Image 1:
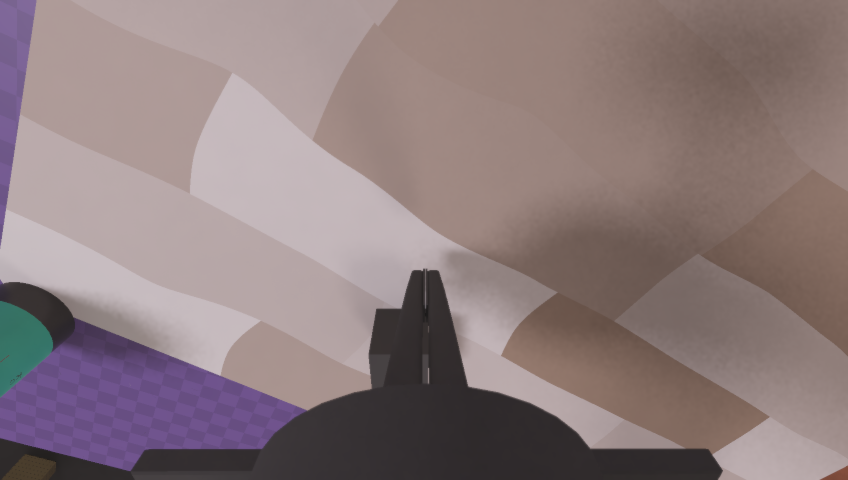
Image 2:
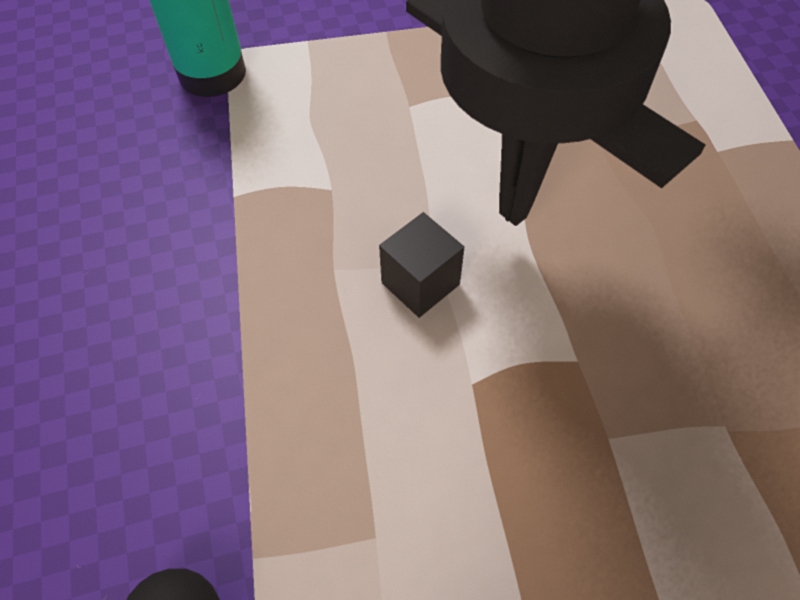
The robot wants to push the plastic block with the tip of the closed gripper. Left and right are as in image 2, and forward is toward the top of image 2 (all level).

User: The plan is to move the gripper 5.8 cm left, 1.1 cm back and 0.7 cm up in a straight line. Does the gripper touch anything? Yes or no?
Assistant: Yes
